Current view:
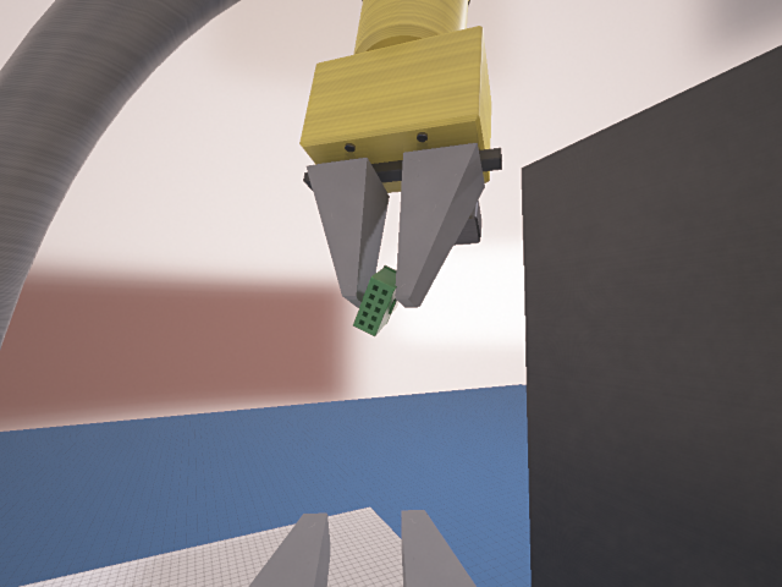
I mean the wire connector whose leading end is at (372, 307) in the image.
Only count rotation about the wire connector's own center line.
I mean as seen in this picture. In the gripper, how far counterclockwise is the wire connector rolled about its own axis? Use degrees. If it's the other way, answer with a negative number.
-28
